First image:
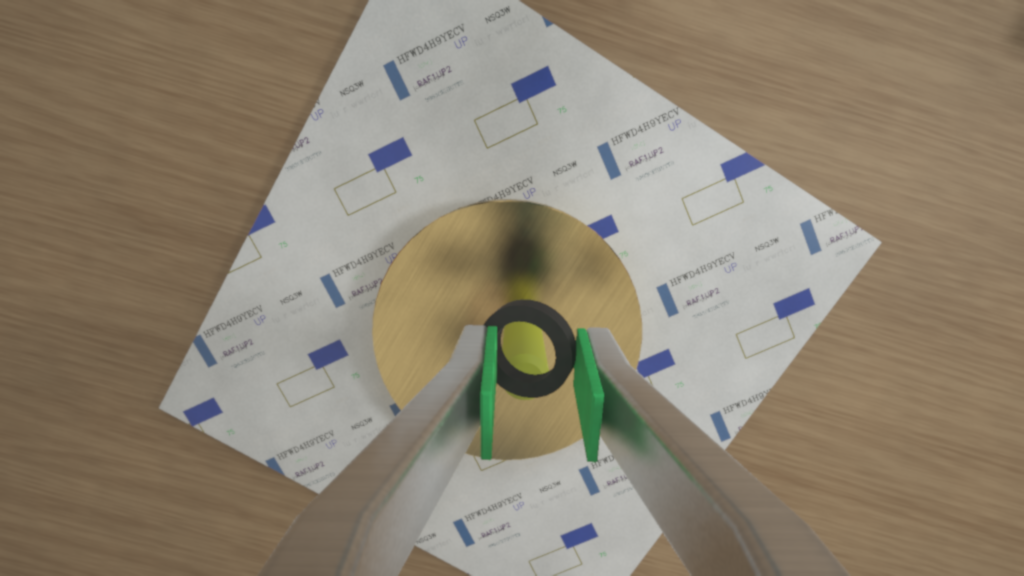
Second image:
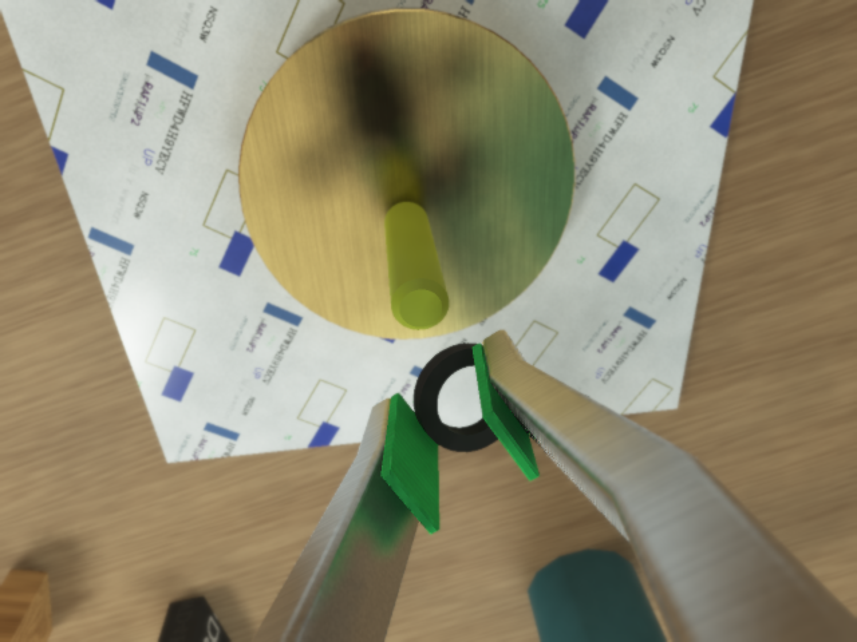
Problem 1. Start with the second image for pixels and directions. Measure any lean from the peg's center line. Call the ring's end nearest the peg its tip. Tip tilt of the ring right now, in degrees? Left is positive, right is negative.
+16°

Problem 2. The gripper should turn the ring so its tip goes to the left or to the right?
So the tip goes to the right.

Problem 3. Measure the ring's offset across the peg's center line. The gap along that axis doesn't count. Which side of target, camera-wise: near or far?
Far.

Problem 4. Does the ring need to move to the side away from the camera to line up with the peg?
No

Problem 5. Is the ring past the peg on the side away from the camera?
Yes

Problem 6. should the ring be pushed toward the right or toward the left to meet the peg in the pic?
toward the left

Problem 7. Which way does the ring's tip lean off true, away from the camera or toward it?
Away

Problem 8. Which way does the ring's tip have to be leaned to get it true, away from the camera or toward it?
Toward
